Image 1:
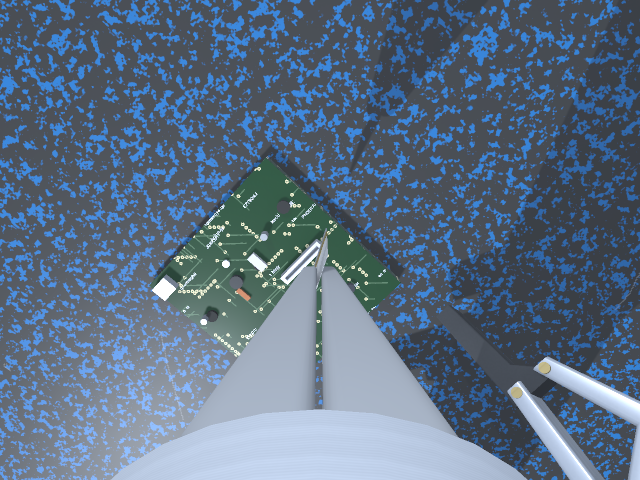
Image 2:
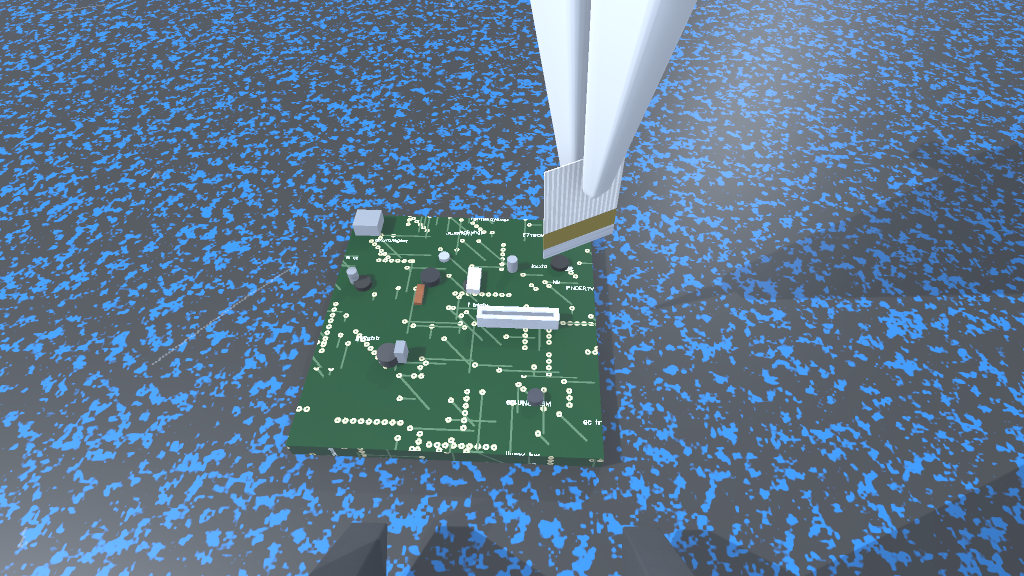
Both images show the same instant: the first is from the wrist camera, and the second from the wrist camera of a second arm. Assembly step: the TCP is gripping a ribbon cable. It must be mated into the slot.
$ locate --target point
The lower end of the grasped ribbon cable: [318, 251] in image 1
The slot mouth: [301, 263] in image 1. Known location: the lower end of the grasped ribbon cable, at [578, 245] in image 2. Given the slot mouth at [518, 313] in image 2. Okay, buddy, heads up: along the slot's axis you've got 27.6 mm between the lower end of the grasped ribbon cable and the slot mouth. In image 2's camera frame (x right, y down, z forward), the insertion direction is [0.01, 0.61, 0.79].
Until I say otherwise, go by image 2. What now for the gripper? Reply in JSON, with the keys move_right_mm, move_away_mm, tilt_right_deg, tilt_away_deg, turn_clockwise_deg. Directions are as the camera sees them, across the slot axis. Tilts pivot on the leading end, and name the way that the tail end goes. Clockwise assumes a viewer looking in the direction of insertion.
{"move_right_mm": -16.2, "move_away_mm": -4.9, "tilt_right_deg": 2, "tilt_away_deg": 2, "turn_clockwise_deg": 26}
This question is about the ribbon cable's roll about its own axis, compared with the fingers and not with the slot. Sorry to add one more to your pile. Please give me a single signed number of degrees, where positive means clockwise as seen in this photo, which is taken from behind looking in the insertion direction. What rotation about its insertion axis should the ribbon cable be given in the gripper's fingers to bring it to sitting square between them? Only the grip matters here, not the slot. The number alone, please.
-17
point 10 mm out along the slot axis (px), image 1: [301, 270]
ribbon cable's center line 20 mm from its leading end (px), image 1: [318, 269]
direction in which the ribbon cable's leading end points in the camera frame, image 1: [0.00, -0.33, 0.94]
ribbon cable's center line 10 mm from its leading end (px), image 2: [580, 220]
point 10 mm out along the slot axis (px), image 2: [518, 293]
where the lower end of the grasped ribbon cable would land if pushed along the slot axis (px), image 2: [570, 304]
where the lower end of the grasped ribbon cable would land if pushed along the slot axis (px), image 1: [319, 233]
